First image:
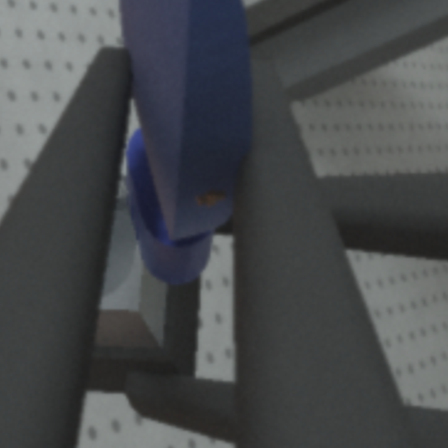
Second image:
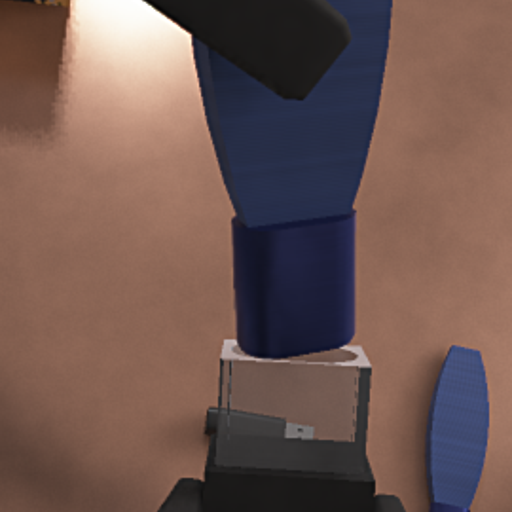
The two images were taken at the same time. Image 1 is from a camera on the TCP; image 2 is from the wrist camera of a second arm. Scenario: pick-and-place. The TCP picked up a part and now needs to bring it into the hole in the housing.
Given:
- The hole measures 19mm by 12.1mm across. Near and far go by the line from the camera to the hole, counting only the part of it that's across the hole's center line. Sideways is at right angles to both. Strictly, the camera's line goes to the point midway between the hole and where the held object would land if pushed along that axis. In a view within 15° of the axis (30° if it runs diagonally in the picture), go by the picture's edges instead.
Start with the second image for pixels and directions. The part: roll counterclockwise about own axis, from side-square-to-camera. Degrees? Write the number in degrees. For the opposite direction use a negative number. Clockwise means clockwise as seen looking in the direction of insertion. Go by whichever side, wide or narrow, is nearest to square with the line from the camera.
+21
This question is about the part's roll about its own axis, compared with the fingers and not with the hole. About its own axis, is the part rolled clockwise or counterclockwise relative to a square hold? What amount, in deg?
Counterclockwise, 20 deg
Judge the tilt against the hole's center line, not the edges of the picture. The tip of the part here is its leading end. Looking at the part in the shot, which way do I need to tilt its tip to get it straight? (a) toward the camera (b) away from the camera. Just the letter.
a
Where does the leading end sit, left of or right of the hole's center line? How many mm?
0 mm
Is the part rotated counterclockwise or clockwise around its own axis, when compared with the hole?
Counterclockwise
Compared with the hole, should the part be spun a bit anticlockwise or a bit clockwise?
clockwise
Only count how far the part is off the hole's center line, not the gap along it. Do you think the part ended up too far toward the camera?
Yes
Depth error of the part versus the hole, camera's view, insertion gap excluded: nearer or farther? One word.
nearer
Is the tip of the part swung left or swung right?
It's swung right.
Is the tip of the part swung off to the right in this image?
Yes.
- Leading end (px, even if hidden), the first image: (168,224)
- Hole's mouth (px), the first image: (96,231)
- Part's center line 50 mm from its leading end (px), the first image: (179,77)
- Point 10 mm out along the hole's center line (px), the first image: (78,202)
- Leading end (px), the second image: (296,340)
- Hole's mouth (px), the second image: (294,352)
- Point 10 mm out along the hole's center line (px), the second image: (297,286)
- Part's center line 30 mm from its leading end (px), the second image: (291,122)
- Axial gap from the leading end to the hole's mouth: 4 mm
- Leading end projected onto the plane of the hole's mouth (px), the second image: (294,369)
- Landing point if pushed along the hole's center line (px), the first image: (174,235)
